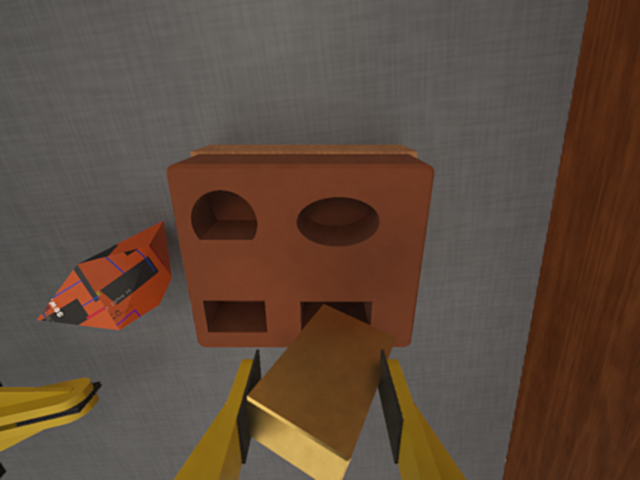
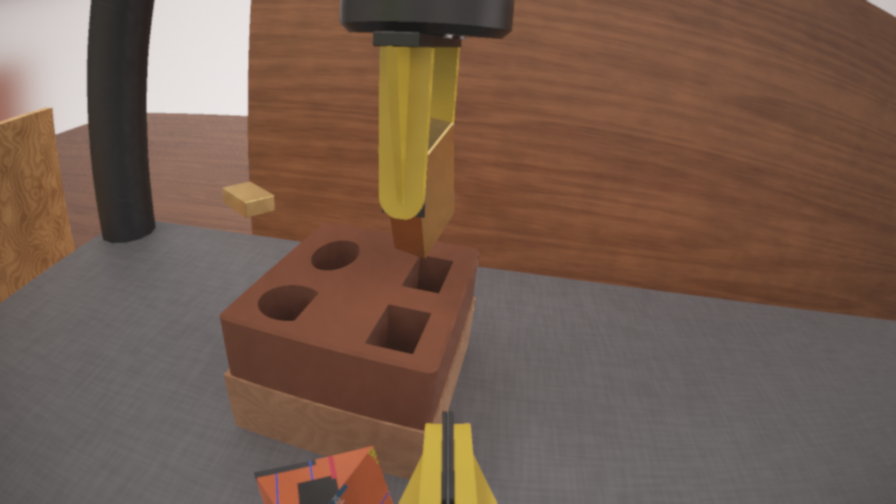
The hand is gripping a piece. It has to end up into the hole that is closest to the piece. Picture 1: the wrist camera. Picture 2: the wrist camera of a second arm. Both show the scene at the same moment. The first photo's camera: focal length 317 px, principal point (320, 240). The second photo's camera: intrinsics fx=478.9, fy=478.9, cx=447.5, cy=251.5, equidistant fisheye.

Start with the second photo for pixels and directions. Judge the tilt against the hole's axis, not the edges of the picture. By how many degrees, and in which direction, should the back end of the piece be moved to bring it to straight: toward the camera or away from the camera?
24°, away from the camera
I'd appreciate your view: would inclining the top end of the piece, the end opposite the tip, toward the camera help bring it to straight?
No
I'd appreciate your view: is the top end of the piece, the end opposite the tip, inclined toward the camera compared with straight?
Yes
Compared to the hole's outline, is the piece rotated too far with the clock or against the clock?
with
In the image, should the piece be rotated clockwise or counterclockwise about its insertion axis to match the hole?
counterclockwise
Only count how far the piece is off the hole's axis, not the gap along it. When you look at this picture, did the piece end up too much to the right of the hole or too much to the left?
left
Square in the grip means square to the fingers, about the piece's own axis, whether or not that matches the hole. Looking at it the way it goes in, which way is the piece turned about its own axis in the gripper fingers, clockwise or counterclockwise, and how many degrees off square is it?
12° clockwise
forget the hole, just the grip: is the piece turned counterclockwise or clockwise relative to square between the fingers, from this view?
clockwise
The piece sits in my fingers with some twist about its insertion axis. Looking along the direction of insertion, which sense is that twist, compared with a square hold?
Clockwise
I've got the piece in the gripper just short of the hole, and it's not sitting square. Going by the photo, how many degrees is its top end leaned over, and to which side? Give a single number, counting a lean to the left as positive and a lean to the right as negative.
6°
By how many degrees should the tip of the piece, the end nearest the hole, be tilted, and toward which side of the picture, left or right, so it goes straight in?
6° to the left
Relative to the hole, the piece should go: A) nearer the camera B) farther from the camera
A
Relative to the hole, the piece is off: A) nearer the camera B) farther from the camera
B
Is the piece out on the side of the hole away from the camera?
Yes
